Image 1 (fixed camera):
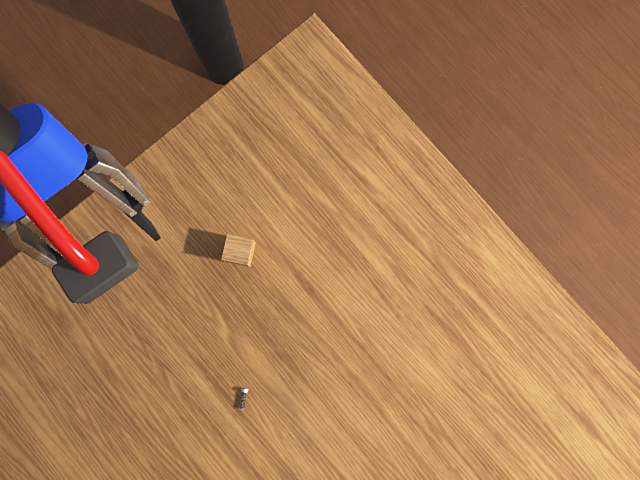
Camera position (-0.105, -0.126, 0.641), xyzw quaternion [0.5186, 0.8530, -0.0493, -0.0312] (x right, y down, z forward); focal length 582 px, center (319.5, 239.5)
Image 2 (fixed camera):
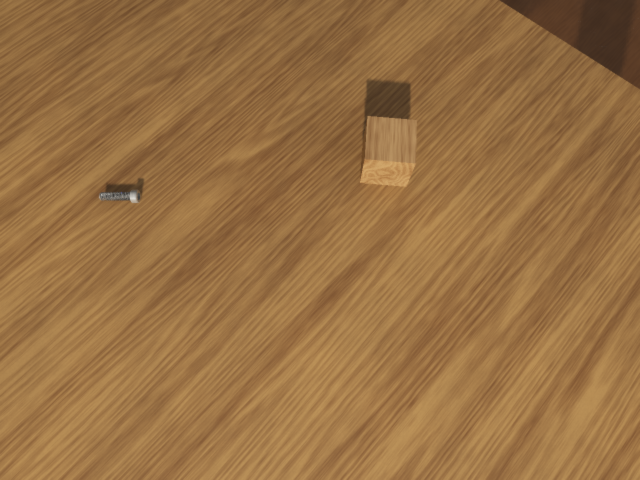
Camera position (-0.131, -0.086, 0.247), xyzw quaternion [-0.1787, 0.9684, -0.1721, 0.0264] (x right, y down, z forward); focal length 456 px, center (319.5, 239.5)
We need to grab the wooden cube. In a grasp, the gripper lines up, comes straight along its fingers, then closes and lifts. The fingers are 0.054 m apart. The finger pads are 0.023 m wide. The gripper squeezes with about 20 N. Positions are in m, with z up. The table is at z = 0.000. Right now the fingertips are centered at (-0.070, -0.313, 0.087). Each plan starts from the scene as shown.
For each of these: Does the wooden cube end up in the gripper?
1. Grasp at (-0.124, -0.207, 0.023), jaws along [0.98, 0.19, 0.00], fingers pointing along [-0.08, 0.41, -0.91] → Yes.
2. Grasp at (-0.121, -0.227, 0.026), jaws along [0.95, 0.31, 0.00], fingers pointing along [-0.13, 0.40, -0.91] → Yes.
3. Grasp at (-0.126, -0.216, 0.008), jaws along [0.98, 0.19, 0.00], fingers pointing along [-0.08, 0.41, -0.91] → Yes.
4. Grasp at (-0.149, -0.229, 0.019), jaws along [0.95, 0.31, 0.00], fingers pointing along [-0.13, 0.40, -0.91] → No.
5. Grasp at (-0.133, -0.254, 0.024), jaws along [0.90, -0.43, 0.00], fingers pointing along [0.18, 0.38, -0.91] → No.
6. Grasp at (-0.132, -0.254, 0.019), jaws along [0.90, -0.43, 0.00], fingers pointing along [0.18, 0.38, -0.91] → No.
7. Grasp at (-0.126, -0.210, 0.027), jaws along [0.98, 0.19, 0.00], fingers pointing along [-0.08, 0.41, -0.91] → Yes.
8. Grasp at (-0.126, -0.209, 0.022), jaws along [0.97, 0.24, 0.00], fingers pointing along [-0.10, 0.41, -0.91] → Yes.
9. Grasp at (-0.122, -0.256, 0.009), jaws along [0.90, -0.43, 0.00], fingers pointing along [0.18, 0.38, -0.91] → No.
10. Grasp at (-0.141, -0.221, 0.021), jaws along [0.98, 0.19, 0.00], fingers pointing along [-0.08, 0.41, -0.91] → No.
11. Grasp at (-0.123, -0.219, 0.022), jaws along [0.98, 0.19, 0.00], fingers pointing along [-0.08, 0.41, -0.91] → Yes.
